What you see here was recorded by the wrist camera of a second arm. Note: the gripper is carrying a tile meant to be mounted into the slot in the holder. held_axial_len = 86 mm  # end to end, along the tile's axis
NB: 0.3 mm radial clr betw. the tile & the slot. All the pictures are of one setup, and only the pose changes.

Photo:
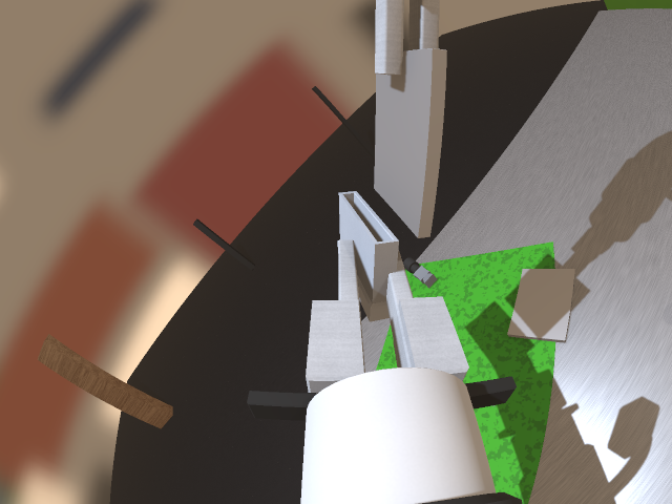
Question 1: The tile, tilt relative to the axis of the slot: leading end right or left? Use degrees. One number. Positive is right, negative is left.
-1
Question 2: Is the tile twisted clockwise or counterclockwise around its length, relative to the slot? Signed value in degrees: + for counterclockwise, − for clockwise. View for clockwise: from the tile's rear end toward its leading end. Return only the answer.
-1
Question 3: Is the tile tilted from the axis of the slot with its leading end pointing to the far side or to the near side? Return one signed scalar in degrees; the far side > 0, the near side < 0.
2
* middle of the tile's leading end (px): (398,209)

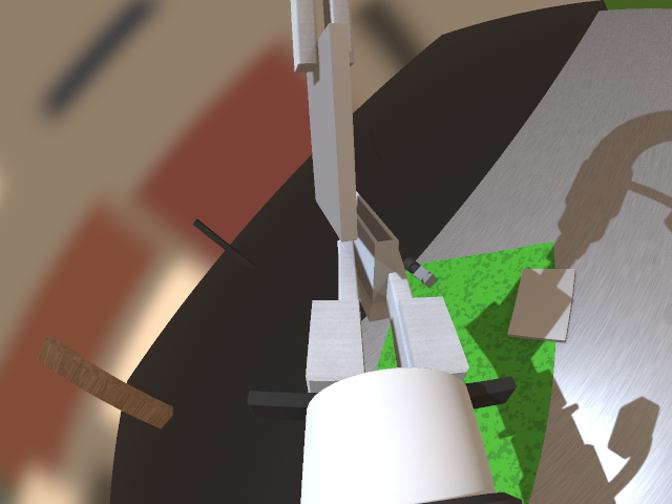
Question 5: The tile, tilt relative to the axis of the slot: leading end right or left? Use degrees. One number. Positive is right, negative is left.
2
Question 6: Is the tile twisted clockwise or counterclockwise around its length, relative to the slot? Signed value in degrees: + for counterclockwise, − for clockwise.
0
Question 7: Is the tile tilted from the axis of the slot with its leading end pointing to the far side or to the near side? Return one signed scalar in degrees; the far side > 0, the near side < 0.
-6
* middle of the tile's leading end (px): (332,216)
